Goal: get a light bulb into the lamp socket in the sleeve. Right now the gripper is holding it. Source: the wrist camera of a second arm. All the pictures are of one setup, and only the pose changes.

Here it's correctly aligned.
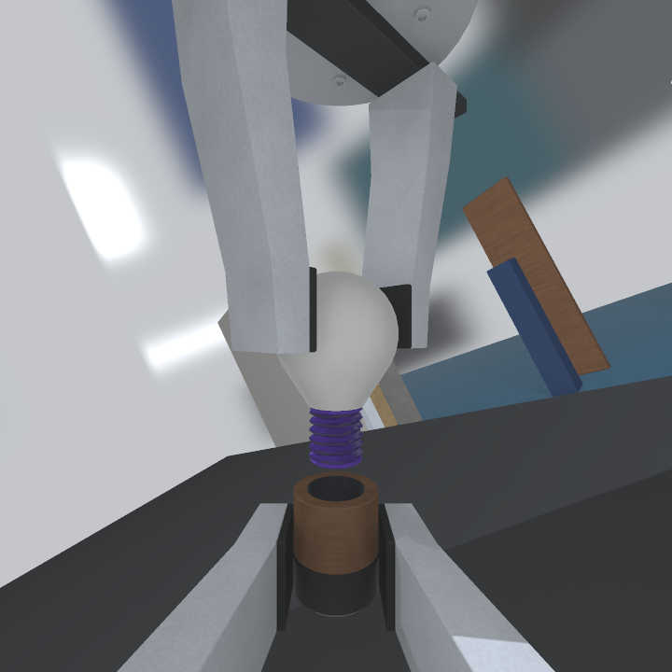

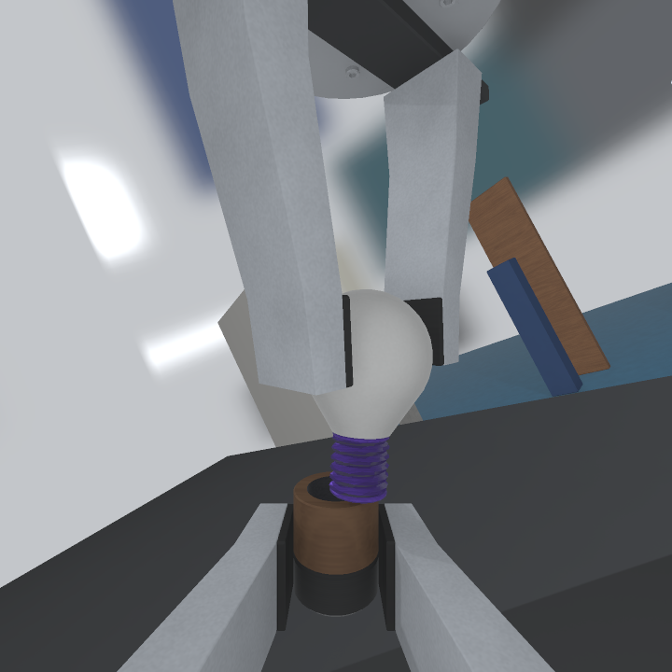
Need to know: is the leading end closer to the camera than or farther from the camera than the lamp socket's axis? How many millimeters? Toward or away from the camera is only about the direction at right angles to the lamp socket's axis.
closer, 8.3 mm
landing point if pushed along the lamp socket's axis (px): (358, 500)

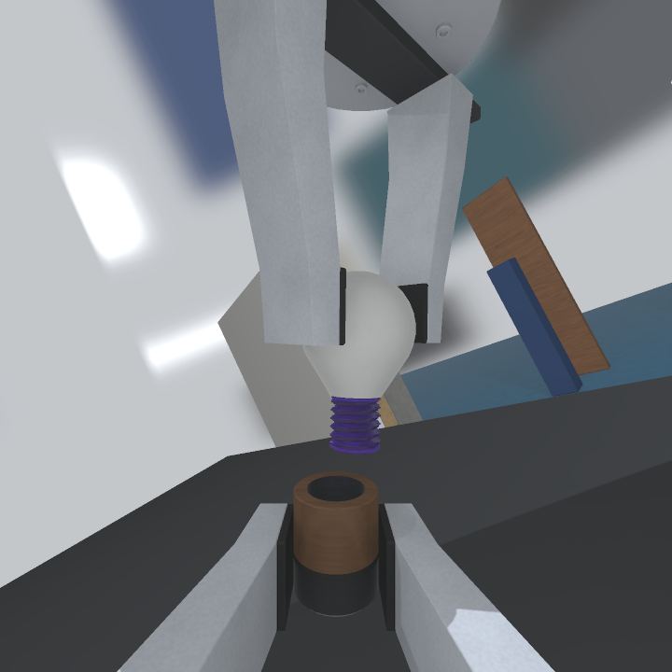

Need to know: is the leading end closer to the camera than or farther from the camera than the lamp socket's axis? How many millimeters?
farther, 5.9 mm
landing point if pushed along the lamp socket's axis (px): (354, 479)

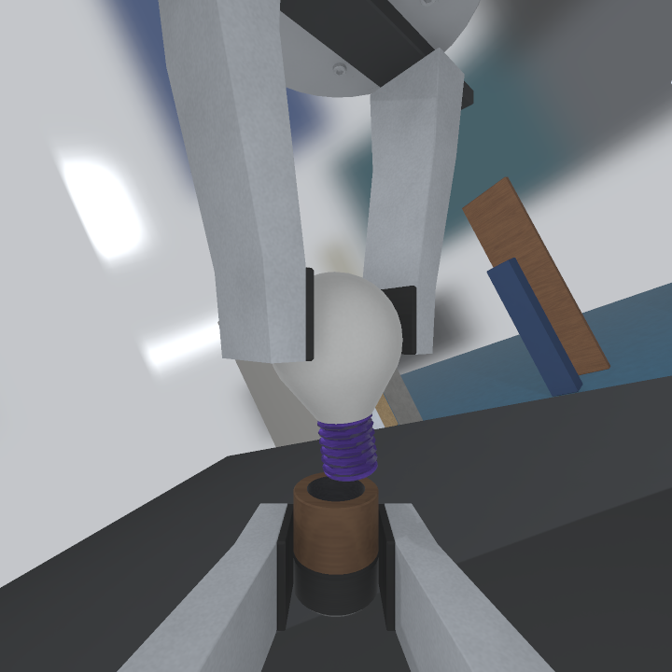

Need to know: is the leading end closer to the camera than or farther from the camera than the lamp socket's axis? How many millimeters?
closer, 3.6 mm
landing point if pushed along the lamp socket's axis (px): (350, 493)

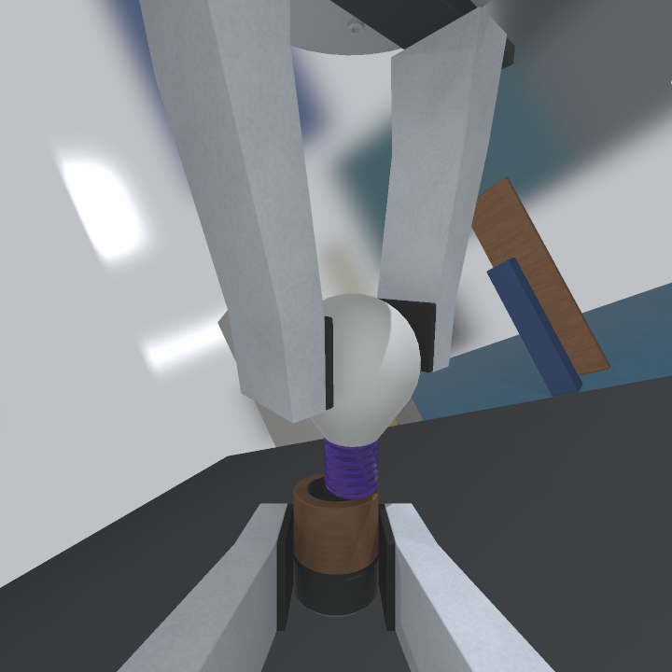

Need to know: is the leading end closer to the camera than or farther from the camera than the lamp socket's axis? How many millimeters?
closer, 0.4 mm
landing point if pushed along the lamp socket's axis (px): (351, 488)

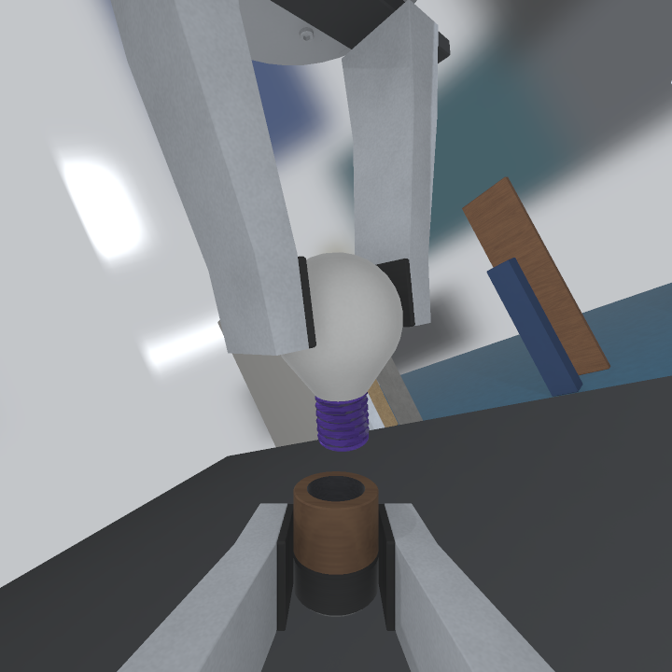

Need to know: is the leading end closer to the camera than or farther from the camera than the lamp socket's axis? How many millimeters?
farther, 4.1 mm
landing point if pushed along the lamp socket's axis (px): (343, 482)
